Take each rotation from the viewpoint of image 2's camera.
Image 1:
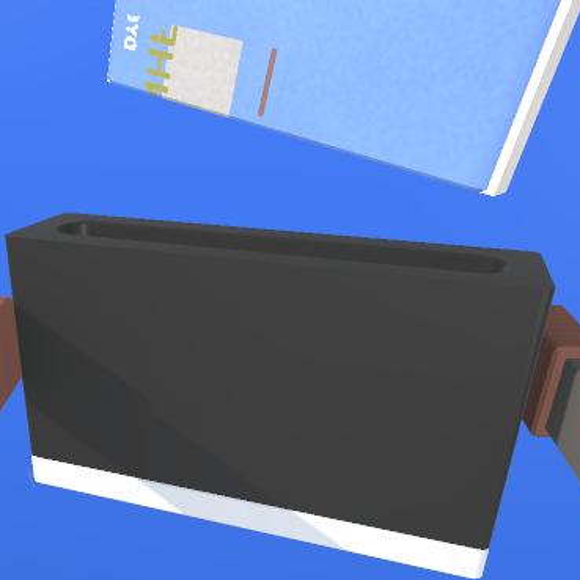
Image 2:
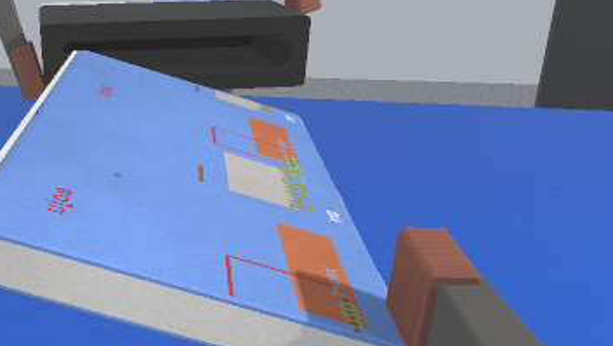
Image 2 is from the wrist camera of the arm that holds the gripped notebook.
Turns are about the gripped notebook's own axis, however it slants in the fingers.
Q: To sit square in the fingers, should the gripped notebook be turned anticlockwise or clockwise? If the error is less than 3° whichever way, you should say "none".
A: anticlockwise
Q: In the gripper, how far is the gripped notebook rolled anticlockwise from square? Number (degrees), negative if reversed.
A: -16
